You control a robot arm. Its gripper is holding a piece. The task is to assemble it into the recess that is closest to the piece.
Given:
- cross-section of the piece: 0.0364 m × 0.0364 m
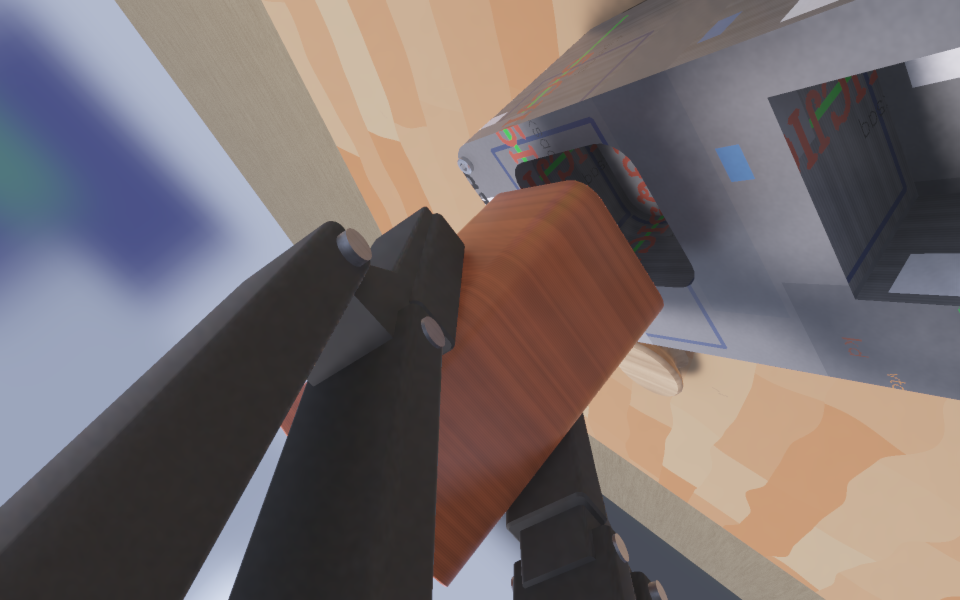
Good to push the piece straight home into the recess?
Yes. It's lined up and straight, so slide it straight in.

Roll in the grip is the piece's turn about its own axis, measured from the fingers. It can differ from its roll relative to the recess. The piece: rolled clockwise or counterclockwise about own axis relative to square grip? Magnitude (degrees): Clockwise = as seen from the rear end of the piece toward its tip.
0 deg
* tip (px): (574, 250)
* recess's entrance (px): (598, 223)
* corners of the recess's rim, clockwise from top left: (505, 166), (618, 137), (705, 289), (584, 281)
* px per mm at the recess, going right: 4.3
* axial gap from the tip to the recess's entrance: 9.4 mm
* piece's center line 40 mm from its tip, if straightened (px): (458, 379)
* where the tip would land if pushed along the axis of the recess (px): (598, 223)
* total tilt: 0 deg
